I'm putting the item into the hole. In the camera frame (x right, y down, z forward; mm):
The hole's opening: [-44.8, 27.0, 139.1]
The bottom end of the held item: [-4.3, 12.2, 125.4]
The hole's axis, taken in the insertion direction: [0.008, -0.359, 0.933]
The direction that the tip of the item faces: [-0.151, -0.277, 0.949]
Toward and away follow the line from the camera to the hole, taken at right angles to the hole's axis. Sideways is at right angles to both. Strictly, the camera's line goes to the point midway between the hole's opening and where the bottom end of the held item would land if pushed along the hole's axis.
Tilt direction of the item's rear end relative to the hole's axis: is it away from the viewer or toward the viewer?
toward

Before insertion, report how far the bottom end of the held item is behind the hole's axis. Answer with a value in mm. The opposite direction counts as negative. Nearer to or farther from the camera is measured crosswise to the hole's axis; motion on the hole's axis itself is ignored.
-32.2

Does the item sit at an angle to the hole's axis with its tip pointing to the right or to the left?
left

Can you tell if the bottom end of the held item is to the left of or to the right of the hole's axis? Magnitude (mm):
31.1 mm right
